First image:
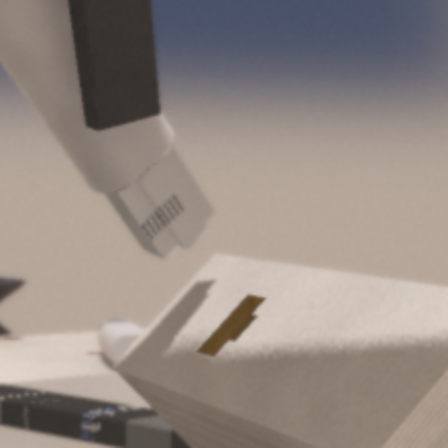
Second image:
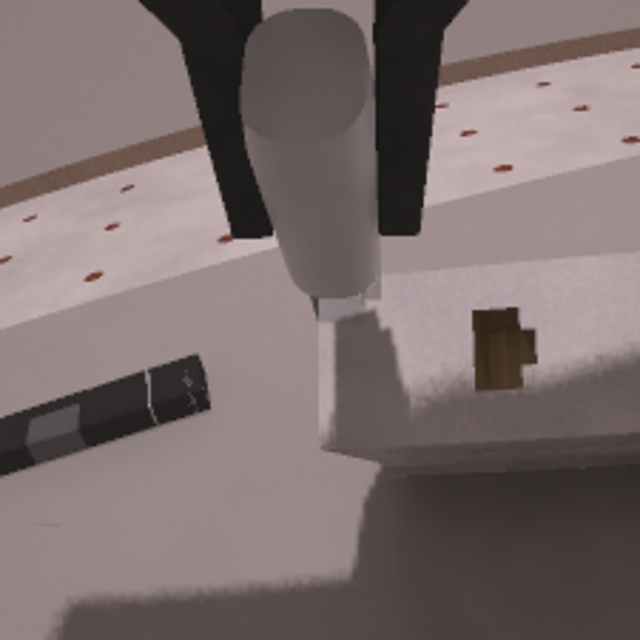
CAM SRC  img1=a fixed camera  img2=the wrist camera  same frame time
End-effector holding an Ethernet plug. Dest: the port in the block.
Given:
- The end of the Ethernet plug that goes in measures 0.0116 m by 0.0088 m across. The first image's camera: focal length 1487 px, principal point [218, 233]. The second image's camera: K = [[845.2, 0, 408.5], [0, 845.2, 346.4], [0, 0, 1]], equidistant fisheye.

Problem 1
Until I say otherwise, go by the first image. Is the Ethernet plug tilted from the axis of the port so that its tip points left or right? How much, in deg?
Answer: left, 7.6°
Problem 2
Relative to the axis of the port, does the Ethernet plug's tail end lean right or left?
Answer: right
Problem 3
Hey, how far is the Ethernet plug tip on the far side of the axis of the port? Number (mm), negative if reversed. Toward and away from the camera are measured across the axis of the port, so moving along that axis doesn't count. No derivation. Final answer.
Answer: +22
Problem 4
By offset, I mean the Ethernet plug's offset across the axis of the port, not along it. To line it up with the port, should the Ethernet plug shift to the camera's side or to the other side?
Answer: the camera's side
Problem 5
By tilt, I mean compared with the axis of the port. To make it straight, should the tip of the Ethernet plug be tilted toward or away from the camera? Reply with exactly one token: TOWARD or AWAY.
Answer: TOWARD
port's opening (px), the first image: [231, 324]
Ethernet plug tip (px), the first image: [179, 231]
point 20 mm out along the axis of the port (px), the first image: [142, 230]
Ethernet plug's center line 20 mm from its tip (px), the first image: [116, 138]
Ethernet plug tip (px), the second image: [342, 284]
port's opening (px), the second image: [497, 349]
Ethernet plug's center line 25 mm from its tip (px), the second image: [328, 207]
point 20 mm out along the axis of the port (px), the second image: [472, 317]
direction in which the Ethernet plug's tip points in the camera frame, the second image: [-0.01, 0.28, 0.96]
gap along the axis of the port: 9 mm
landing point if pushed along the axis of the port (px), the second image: [362, 300]
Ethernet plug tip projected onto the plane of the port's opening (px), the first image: [217, 272]
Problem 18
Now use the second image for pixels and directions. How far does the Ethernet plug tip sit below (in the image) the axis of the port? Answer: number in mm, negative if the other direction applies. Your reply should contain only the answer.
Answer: -8
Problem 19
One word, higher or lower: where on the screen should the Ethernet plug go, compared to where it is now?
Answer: lower
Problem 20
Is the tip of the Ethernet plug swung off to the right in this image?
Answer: No.
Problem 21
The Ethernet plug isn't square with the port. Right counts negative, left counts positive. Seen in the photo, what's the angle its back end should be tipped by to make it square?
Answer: 14.7°
